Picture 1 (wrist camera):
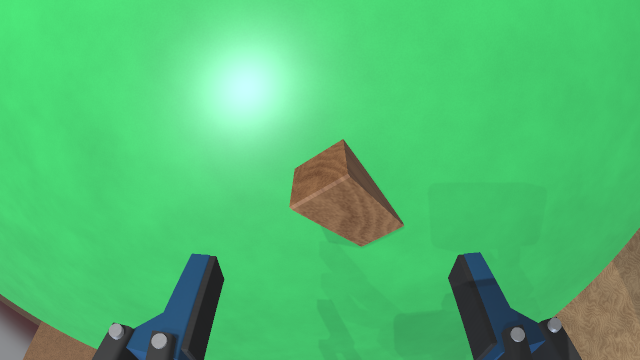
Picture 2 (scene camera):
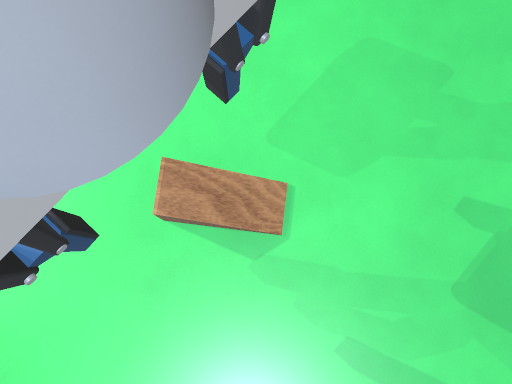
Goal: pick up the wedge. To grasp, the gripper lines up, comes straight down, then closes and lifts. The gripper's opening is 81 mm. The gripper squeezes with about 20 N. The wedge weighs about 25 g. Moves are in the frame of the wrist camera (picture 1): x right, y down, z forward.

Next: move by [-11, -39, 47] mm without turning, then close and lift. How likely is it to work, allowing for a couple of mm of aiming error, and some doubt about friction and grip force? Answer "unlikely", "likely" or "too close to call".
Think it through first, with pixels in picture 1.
Open fingertips: [228, 161] and [394, 161]
Their height above the table: 15 mm
Way in: clear.
The fingers overlap it by 18 mm from their tips.
They meet a corner or a slope.
That's too steep for friction to hold.
Answer: unlikely

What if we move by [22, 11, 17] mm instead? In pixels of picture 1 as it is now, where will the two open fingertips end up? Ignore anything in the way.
[288, 284] and [478, 276]

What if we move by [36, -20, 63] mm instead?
[323, 198] and [464, 197]

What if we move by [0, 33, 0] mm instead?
[228, 348] and [442, 345]
